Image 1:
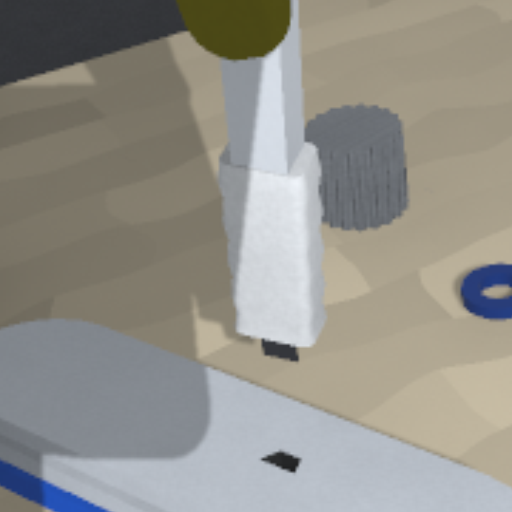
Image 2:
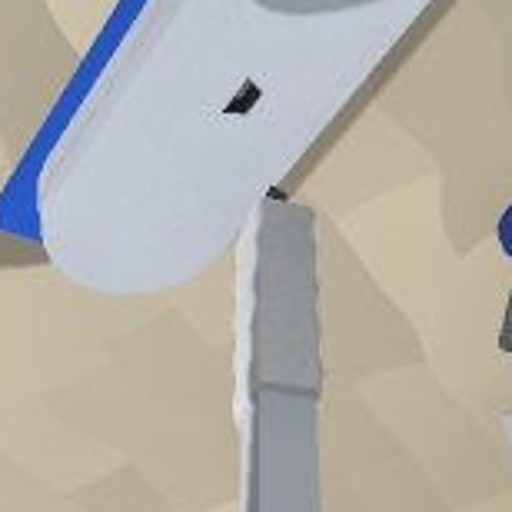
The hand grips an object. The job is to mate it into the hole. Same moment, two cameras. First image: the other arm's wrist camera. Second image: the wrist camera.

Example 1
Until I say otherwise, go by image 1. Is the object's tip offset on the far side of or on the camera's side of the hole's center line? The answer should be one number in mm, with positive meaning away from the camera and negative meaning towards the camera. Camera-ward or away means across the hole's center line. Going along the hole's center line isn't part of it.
-0.5
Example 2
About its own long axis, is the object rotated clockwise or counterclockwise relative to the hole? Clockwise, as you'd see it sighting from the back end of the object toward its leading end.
counterclockwise
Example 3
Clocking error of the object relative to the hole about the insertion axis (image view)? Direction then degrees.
CCW 19 deg
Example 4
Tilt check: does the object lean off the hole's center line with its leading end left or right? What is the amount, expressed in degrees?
0°
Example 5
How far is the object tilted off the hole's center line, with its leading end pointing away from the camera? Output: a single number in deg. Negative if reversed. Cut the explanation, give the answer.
13
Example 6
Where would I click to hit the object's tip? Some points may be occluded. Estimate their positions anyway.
(283, 352)
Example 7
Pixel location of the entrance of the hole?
(283, 460)
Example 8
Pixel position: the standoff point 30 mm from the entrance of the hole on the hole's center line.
(264, 255)
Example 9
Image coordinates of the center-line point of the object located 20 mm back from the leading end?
(273, 221)
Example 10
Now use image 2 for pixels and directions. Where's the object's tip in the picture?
(273, 199)
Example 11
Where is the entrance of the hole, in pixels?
(245, 99)
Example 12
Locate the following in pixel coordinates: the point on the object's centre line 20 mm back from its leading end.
(276, 339)
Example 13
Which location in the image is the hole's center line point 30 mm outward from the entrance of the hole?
(306, 274)
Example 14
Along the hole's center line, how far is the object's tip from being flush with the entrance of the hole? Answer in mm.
16.9 mm
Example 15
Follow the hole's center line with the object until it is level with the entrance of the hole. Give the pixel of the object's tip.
(241, 108)
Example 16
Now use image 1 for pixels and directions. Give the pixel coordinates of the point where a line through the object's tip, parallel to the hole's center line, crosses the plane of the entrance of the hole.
(293, 462)
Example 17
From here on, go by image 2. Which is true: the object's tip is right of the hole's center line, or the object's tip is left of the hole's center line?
left
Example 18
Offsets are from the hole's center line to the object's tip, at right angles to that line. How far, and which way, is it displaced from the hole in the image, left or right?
0.7 mm left
